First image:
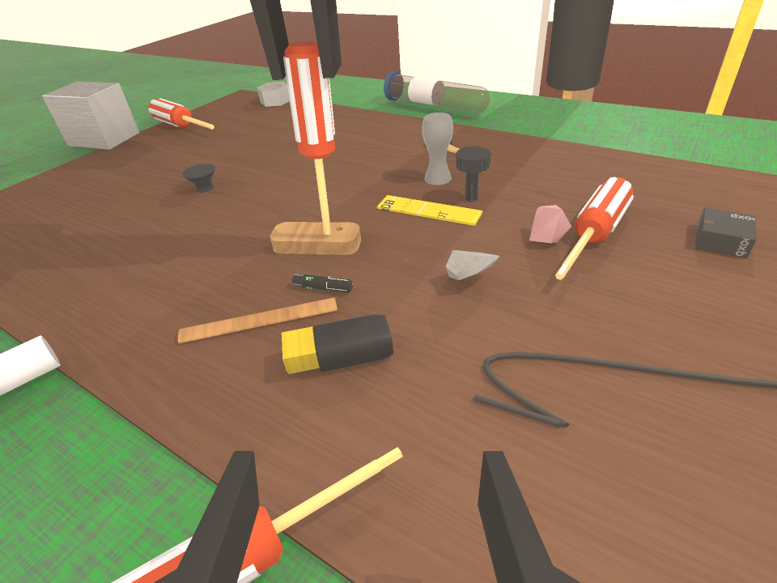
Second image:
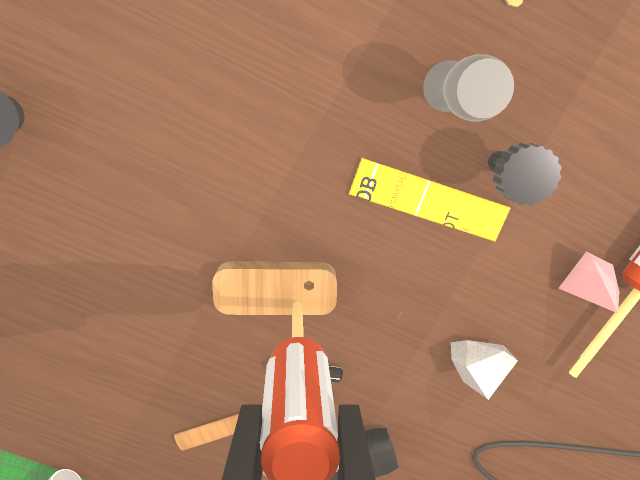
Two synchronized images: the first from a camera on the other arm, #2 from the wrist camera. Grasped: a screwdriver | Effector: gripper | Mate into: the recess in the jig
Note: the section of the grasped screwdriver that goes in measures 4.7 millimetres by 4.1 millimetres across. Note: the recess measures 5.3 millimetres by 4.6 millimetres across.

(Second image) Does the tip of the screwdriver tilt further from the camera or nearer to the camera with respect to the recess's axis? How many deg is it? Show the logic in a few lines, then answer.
Tip at [297, 305]
50 mm back along its center line: [298, 355]
If it were straight, that would be at [294, 363]
The difference has a component of 7.3 px nearer to the camera
At about 2.33 px/mm, that's 7.3 / 2.33 = 3.1 mm
Its back end leans asin(3.1 / 50) = 4° that way, so its tip points further from the camera
Answer: further, 4 degrees
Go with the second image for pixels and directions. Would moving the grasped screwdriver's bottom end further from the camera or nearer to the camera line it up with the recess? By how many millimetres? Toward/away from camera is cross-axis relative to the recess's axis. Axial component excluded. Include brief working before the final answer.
The second image: tip at [297, 305], recess at [308, 285]
The first image: tip at [327, 233], recess at [339, 228]
Let g be the gap along the axis, d the offset away from the second image's camera, and s the offset to the right in the second image
s ≈ -5.3 mm
In the second image it looks 9.4 mm out along the axis: 0.39 g + 0.92 d + 0.03 s = 9.4
In the first image it looks -1.9 mm out along the axis: 0.85 g - 0.5 d - 0.16 s = -1.9
Solving: g = 2.3 mm, d = 9.4 mm
Answer: nearer, 9.4 mm
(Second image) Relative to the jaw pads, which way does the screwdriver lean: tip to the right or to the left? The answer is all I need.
left
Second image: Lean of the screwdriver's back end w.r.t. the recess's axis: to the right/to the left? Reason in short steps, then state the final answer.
Tip at [297, 305]
50 mm back along its center line: [298, 355]
If it were straight, that would be at [294, 363]
The difference has a component of 3.8 px to the right
At about 2.66 px/mm, that's 3.8 / 2.66 = 1.4 mm
Its back end leans asin(1.4 / 50) = 2° that way, so its tip points to the left
Answer: right
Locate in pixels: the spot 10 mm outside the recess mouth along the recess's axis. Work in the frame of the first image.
[337, 215]
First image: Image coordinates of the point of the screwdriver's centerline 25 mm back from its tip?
[323, 197]
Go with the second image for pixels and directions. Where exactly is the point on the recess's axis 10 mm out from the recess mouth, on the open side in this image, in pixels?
[308, 294]
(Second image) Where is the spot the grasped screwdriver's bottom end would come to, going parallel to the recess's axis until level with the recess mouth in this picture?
[297, 303]
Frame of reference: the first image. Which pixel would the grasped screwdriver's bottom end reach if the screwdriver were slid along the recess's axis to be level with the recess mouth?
[328, 236]
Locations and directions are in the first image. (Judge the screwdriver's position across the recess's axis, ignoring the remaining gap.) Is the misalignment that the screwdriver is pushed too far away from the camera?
No
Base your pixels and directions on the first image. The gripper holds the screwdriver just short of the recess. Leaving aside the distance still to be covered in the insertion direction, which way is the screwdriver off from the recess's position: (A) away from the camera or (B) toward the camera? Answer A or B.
B
